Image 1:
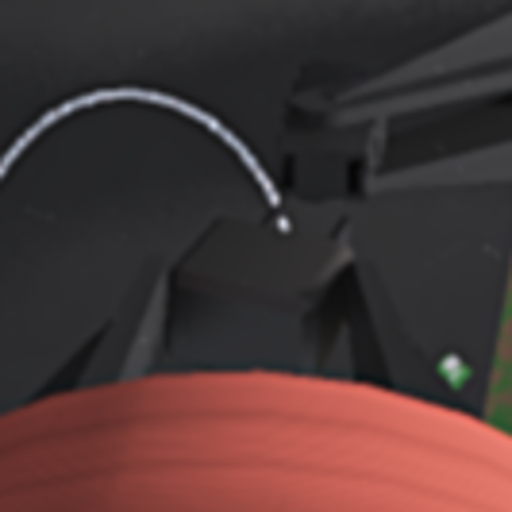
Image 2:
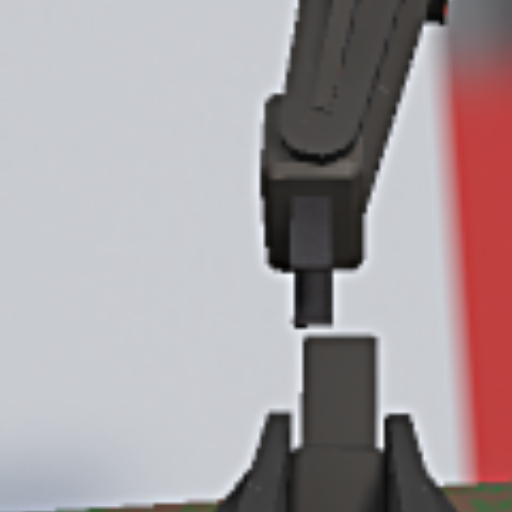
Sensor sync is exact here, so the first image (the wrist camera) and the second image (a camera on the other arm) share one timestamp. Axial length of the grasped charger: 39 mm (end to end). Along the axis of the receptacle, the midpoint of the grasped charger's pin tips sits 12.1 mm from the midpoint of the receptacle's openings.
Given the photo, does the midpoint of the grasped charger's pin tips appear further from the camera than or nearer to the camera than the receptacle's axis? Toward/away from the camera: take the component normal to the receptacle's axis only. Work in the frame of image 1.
Further
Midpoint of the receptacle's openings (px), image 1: (320, 174)
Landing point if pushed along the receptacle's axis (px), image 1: (320, 196)
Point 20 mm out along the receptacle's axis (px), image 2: (341, 257)
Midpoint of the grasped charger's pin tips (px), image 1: (312, 224)
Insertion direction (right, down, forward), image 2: [-0.01, 0.82, -0.57]
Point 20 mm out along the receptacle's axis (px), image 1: (308, 221)
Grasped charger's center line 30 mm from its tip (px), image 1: (254, 308)
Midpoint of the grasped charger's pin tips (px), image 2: (311, 298)
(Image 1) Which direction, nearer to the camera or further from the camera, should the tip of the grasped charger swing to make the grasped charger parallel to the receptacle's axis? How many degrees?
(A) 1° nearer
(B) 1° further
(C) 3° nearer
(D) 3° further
D
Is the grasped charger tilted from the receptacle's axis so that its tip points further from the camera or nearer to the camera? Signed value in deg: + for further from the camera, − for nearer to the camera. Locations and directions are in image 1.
-3
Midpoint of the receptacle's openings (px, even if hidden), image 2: (340, 366)
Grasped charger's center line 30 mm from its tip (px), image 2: (314, 174)
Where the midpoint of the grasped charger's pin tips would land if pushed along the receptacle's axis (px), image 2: (309, 366)
